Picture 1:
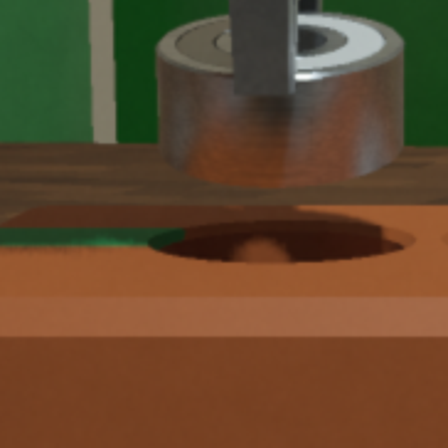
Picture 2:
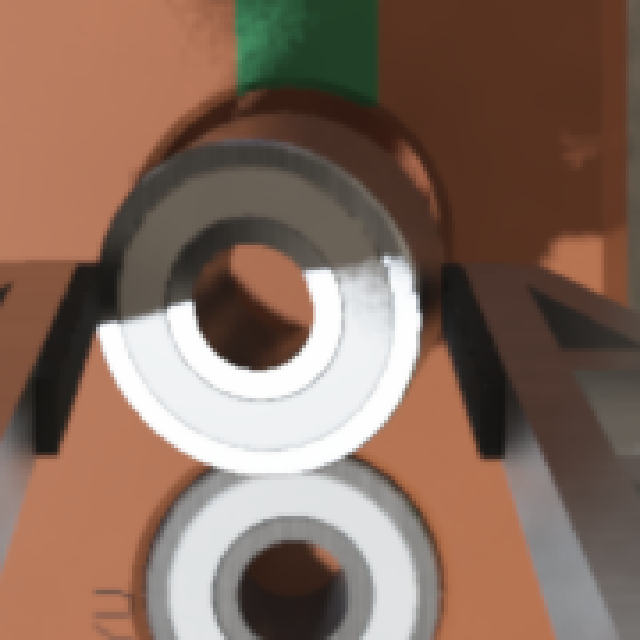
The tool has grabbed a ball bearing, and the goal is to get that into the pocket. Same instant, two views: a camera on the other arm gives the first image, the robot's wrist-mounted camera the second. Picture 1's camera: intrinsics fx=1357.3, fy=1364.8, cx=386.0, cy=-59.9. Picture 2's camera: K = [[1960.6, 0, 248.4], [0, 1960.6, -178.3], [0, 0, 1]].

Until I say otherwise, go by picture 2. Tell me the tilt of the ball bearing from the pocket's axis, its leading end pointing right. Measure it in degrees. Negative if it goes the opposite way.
14.7
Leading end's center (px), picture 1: (282, 142)
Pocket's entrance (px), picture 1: (282, 239)
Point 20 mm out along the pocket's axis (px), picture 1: (283, 14)
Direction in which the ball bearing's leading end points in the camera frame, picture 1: [0.00, 0.98, 0.20]
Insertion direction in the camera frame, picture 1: [0.00, 1.00, -0.06]
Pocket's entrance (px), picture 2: (289, 240)
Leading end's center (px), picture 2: (289, 271)
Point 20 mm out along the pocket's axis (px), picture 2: (292, 319)
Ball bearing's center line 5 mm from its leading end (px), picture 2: (270, 290)
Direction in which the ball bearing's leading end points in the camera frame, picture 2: [0.26, -0.04, 0.96]
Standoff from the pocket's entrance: 8.6 mm
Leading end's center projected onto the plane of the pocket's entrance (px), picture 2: (288, 240)
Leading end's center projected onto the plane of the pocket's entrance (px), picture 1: (281, 239)
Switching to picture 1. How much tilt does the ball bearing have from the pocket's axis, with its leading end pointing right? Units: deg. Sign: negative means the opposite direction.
1.0
